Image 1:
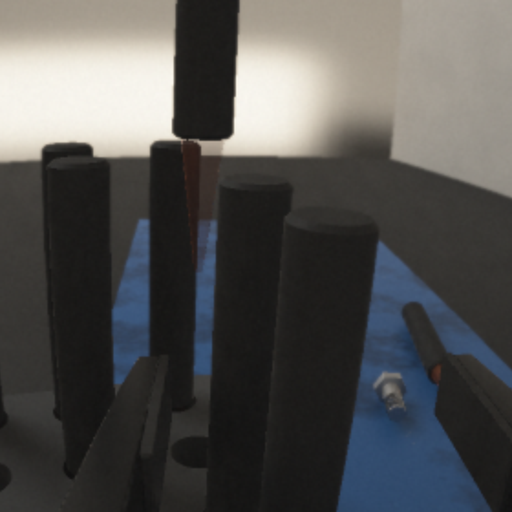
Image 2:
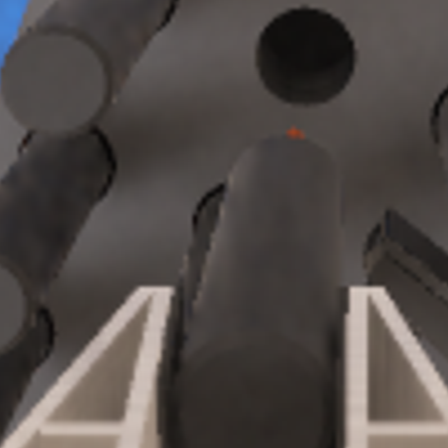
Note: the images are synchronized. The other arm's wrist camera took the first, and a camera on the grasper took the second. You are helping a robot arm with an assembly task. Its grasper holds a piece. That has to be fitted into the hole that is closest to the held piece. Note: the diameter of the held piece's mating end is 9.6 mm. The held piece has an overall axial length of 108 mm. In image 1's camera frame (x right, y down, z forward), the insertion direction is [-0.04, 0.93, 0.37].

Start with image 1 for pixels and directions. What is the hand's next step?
It's lined up and straight, so guide it straight in.
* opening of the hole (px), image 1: (198, 451)
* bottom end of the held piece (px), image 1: (198, 270)
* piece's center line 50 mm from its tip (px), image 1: (205, 50)
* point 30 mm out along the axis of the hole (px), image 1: (201, 351)
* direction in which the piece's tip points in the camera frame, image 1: [-0.04, 0.93, 0.37]
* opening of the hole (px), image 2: (305, 57)
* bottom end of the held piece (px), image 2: (294, 135)
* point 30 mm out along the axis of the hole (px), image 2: (299, 93)
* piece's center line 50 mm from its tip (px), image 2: (280, 232)
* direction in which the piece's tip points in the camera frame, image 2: [0.00, -0.18, 0.98]
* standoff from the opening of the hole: 51 mm
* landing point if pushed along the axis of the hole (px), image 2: (305, 68)
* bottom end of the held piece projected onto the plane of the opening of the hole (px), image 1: (193, 453)
